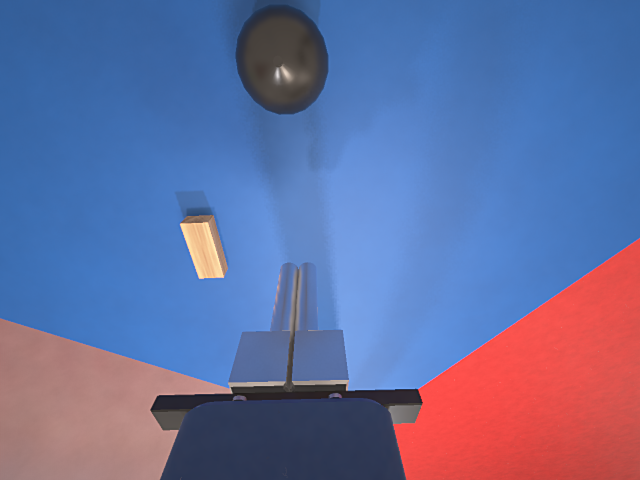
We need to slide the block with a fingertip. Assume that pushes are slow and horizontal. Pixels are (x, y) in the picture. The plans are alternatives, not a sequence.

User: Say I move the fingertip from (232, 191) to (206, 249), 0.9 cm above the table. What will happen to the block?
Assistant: It slides, and turns counterclockwise by about 25° (seen from above).

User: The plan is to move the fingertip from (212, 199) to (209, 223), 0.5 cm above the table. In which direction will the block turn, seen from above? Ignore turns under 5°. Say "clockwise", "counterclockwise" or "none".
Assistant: none

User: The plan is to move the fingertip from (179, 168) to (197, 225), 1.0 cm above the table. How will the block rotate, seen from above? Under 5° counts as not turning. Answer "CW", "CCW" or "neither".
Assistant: neither

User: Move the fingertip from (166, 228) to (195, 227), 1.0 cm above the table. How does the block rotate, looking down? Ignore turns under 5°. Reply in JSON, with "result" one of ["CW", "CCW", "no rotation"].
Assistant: {"result": "CW"}

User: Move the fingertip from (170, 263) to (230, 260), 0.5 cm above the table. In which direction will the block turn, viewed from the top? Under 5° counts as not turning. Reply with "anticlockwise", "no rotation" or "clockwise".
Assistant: anticlockwise

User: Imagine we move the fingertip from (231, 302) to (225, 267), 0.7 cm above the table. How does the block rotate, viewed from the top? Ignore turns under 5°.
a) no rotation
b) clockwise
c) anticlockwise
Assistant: c
